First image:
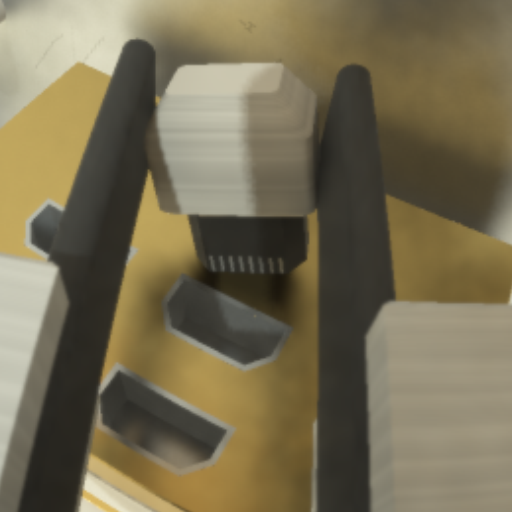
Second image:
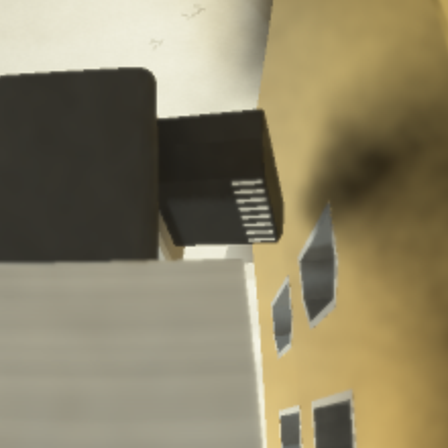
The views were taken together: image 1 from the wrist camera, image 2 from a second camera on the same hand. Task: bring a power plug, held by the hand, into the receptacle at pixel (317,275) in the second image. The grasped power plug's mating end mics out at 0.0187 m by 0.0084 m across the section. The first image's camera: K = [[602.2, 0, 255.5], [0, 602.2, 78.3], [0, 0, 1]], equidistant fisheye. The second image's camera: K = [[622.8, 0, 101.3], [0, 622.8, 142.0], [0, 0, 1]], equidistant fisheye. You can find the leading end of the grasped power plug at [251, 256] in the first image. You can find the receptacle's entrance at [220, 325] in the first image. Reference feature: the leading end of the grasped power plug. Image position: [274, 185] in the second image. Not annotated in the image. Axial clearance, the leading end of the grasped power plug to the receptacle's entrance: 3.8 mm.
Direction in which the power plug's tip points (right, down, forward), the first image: [0.10, 0.88, 0.46]
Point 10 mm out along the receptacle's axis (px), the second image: [234, 282]
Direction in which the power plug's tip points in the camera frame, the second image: [0.91, -0.08, -0.40]
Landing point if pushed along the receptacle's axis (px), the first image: [250, 267]
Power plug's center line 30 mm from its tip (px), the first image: [228, 102]

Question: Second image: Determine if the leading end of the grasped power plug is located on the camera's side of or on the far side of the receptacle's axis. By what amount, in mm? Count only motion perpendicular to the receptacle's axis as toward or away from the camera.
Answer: Far side, 5 mm

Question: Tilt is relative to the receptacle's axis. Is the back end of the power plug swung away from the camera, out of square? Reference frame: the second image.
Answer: Yes

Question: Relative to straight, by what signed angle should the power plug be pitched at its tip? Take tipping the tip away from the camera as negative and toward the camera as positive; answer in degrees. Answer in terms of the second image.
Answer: -17°
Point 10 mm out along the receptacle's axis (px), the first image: [223, 296]

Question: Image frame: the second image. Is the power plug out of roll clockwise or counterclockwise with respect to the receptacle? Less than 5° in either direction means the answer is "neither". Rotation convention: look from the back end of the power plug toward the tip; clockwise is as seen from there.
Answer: Counterclockwise
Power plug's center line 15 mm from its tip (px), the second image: [162, 192]

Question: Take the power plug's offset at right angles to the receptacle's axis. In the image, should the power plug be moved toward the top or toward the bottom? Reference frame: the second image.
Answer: Bottom
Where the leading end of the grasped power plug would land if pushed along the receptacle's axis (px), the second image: [303, 183]

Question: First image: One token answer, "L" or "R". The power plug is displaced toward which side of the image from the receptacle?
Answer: R

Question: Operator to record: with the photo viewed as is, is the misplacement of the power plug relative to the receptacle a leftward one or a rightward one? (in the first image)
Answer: Rightward
